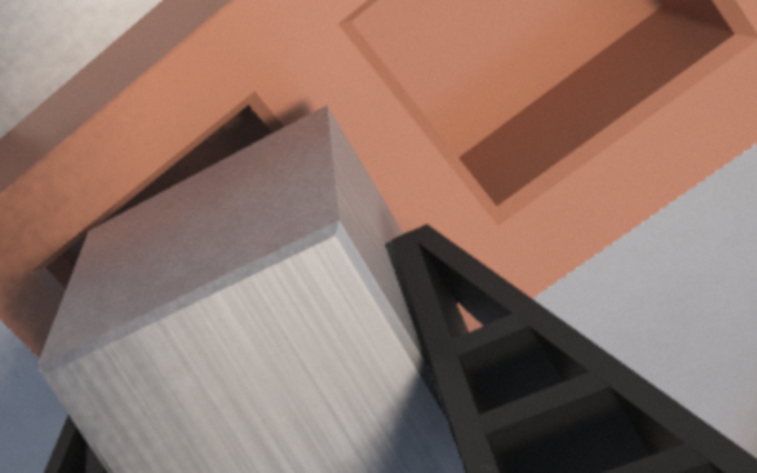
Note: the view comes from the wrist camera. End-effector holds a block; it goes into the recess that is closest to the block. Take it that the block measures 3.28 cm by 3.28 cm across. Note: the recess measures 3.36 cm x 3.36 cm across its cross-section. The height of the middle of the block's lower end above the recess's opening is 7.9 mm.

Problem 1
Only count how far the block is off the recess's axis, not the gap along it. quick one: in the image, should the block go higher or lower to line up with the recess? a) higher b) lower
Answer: b
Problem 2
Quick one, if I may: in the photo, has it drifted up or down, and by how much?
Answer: Up, 4.1 mm
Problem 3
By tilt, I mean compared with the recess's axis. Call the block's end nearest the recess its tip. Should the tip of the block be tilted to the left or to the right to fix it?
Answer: The tip should be tilted to the left.
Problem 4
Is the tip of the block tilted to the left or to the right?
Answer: The tip is tilted to the right.
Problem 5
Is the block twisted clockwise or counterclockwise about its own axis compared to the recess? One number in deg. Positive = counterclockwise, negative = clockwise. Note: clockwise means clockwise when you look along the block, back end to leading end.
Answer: -7
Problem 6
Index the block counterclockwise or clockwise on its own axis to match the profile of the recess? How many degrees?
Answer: 7 degrees counterclockwise
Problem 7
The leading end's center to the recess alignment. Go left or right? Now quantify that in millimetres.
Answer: 3.3 mm left
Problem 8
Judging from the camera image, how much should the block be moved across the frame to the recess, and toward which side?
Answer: 3.3 mm toward the left
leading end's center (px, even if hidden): [269, 275]
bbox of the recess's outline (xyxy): [46, 107, 400, 429]
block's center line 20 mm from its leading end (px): [267, 343]
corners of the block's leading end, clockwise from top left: [99, 231], [323, 112], [448, 322], [221, 419]
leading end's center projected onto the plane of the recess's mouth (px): [252, 250]
